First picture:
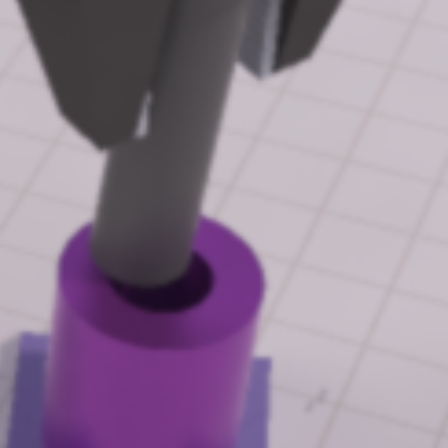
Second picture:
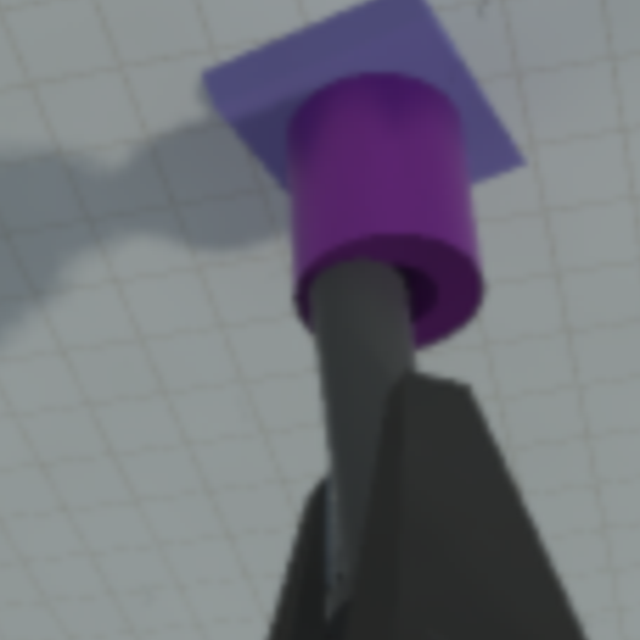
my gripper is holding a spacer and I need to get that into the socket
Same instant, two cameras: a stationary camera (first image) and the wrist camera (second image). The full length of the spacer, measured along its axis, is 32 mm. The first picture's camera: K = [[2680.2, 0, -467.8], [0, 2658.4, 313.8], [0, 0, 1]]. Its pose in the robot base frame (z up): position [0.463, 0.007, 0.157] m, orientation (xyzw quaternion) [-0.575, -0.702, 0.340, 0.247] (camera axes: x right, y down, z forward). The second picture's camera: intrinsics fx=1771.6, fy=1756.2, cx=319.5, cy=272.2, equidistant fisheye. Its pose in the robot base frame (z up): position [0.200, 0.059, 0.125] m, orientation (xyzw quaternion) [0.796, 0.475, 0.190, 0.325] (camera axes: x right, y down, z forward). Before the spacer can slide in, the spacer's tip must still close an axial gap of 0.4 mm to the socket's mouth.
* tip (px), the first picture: (139, 249)
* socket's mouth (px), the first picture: (160, 276)
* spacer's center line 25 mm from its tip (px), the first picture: (191, 8)
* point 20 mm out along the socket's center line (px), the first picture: (188, 86)
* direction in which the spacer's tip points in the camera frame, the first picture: [0.01, 0.69, 0.72]
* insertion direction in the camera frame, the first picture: [0.07, 0.69, 0.72]
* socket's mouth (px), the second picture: (389, 296)
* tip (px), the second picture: (357, 292)
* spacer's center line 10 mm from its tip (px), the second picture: (370, 384)
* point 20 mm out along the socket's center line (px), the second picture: (406, 494)
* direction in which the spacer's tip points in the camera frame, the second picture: [-0.09, -0.74, 0.67]
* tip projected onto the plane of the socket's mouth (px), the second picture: (357, 288)
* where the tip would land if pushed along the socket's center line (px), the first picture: (138, 253)

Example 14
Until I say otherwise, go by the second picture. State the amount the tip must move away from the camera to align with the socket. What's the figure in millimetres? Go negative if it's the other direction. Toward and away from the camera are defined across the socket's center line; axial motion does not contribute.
+1.4

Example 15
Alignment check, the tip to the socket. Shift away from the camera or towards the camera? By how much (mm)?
away, 1.4 mm
